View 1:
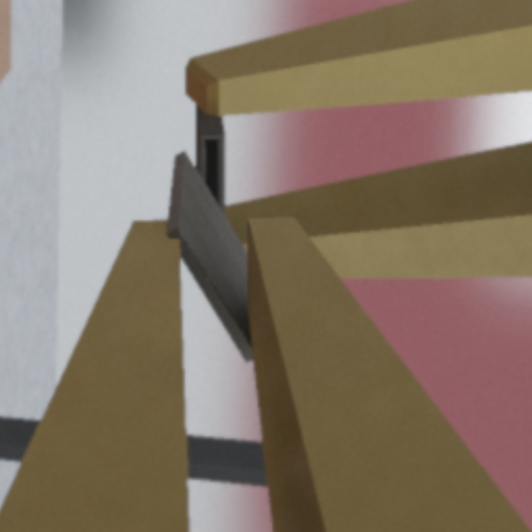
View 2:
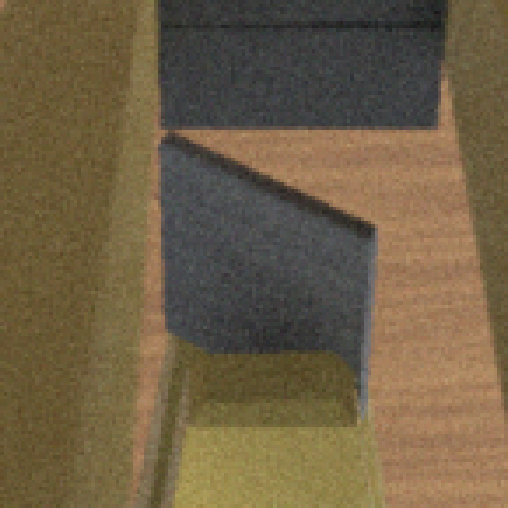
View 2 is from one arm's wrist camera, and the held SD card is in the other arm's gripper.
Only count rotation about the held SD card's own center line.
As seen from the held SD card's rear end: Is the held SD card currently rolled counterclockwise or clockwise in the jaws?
counterclockwise
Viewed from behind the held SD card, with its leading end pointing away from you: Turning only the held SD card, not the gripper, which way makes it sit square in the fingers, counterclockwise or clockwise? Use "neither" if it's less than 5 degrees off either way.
clockwise
